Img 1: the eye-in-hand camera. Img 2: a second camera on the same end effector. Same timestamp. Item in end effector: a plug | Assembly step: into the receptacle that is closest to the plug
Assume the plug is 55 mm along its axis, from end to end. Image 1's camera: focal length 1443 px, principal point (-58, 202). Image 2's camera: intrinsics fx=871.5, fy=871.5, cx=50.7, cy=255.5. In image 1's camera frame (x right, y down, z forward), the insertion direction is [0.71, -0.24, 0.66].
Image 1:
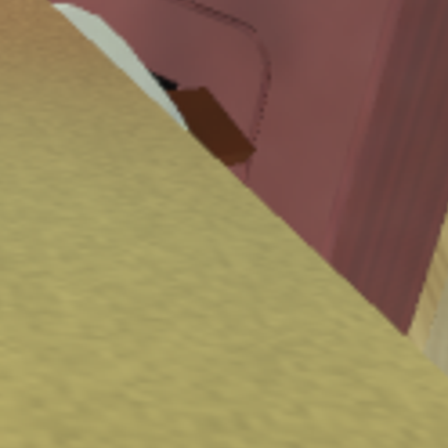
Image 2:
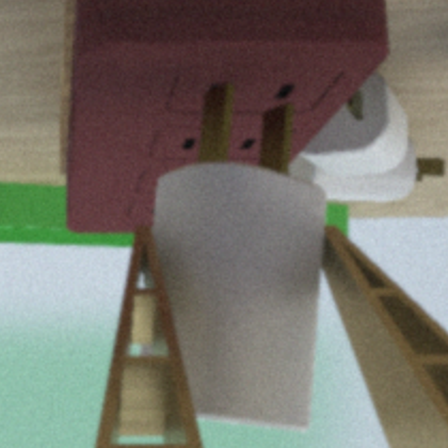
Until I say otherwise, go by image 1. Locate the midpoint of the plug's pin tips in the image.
(177, 179)

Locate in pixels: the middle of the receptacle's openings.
(126, 151)

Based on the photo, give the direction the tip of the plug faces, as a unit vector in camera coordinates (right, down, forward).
[0.70, -0.12, 0.70]

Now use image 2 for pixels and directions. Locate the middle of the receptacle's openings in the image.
(249, 91)

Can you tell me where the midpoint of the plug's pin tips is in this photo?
(249, 97)

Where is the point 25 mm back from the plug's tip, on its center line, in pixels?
(236, 239)

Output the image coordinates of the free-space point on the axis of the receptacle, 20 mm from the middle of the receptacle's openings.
(254, 198)

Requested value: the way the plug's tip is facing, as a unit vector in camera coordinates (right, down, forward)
[0.12, -0.98, 0.17]

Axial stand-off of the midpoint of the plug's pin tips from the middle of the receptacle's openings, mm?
4.3 mm

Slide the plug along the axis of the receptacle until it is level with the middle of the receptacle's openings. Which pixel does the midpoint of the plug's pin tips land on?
(248, 73)

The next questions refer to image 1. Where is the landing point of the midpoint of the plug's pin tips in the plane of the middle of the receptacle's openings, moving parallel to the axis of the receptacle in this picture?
(210, 167)

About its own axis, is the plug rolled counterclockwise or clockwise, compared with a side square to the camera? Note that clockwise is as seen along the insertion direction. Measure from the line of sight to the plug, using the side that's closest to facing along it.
counterclockwise

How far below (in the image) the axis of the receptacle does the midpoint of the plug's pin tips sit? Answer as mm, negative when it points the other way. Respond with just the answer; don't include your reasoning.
3.5

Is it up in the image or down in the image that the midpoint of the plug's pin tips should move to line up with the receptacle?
up

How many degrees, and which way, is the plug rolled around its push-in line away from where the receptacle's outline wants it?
26° clockwise.

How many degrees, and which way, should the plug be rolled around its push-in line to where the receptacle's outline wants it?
26° counterclockwise.

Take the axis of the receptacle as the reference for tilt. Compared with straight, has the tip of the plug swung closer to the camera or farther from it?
farther

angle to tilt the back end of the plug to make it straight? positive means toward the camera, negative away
-4°

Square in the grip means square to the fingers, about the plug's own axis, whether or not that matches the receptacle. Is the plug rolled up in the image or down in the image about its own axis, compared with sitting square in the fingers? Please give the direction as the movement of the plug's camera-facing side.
down

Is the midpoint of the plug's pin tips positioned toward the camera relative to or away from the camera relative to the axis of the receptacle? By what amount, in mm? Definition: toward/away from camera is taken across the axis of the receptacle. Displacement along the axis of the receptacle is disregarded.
toward, 7.6 mm

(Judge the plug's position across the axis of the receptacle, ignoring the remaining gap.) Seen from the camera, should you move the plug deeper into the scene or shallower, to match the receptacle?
Deeper
